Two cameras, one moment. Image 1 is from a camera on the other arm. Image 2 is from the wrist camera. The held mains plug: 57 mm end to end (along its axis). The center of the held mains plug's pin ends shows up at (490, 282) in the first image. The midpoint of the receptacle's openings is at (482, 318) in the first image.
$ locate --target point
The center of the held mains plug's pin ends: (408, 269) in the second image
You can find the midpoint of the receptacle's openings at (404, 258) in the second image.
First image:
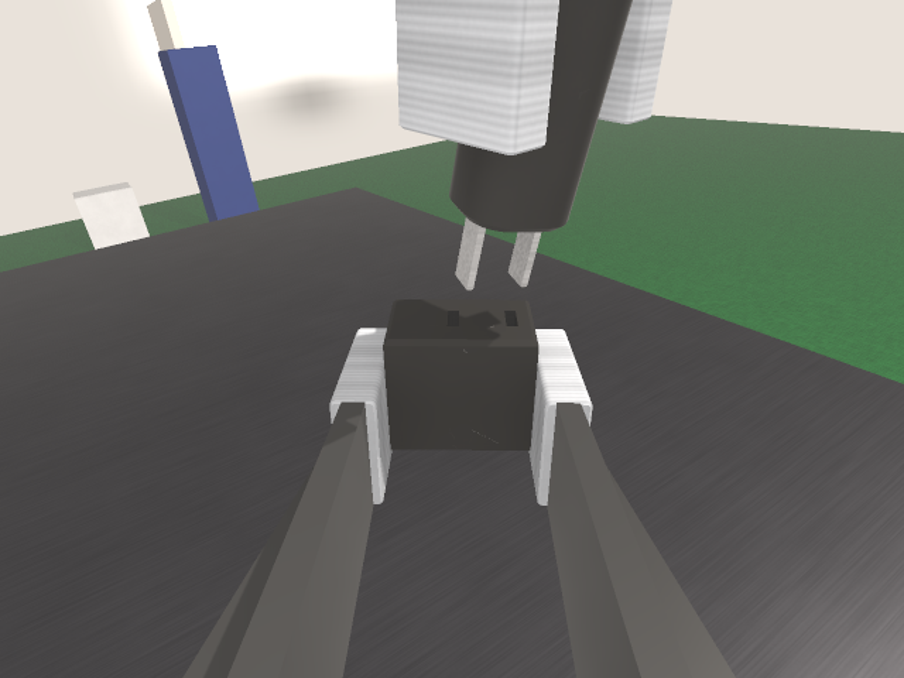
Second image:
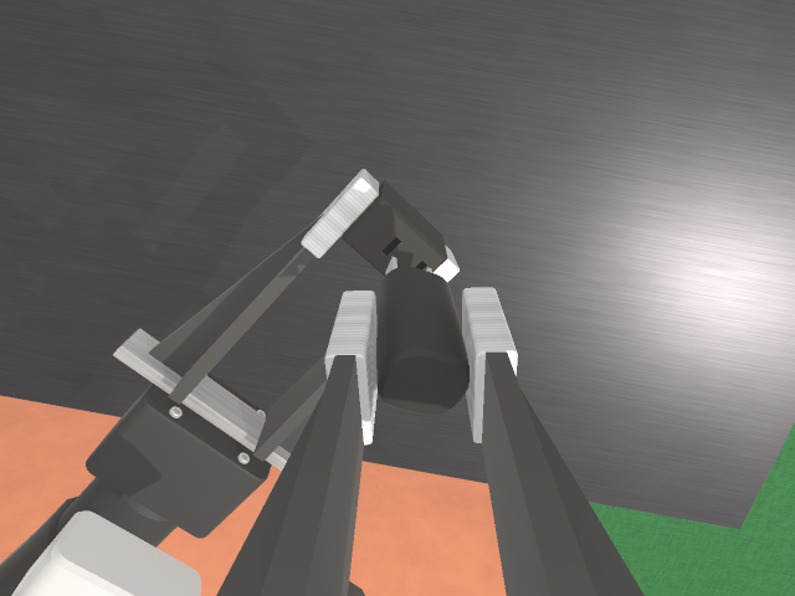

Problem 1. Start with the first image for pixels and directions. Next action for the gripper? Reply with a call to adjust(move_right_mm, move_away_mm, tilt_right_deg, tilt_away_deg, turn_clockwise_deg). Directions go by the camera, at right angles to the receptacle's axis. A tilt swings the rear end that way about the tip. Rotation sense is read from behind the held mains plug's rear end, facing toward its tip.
adjust(-1.6, -0.3, -10, 4, 23)
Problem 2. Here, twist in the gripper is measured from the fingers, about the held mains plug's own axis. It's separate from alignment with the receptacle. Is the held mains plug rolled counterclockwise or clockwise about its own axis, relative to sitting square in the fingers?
Clockwise
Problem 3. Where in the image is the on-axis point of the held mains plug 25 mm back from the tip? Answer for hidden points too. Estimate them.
(517, 167)
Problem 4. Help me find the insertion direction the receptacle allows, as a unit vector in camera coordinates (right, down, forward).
[0.00, 0.86, 0.50]
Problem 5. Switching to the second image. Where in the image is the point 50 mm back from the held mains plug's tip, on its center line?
(422, 368)
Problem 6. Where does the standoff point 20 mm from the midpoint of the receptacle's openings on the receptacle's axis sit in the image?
(404, 279)
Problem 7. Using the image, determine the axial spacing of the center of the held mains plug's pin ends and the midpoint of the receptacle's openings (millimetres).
8.6 mm
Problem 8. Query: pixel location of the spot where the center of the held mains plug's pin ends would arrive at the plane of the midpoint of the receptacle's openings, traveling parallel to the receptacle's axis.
(408, 260)
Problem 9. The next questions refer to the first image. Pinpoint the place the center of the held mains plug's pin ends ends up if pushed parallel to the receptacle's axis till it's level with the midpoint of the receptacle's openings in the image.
(489, 317)
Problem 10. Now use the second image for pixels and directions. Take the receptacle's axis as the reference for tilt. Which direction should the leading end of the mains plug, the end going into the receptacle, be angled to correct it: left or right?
right
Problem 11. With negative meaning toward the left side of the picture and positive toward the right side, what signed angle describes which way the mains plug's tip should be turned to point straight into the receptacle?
+4°
